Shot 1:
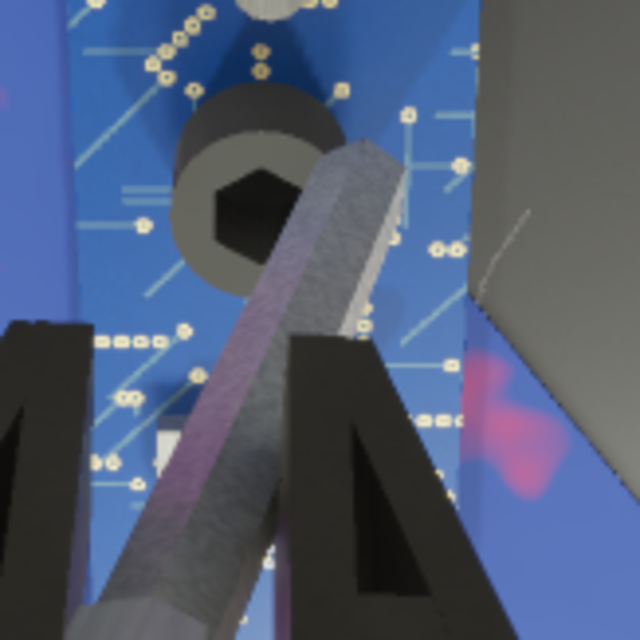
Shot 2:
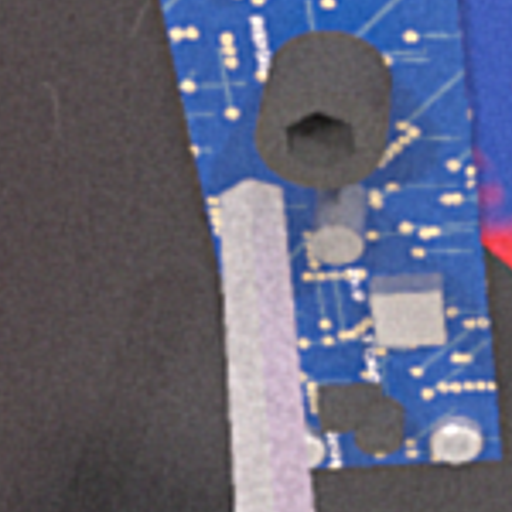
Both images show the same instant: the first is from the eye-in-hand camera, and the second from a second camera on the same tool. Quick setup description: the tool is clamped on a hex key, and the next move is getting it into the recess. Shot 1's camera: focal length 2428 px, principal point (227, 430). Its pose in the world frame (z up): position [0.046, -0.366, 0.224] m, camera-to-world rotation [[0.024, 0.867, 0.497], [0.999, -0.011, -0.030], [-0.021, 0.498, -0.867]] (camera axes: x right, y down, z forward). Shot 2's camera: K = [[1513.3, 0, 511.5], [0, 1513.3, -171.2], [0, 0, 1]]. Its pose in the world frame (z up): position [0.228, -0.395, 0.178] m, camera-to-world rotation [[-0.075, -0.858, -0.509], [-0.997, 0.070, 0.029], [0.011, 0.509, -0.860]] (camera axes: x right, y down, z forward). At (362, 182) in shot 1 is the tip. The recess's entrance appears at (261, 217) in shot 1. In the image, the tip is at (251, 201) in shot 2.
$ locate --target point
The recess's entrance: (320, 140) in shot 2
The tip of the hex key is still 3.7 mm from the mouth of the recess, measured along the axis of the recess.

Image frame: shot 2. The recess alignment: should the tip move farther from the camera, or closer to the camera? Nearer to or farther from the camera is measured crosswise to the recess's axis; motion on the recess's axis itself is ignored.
Closer
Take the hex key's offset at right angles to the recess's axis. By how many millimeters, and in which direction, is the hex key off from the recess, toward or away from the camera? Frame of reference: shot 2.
6 mm away from the camera
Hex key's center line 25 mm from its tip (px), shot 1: (300, 320)
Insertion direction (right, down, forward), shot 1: [0.02, -0.50, 0.87]
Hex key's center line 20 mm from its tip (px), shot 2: (263, 361)
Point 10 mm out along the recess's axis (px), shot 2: (310, 210)
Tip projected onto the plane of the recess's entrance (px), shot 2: (256, 175)
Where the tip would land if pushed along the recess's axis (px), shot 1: (360, 162)
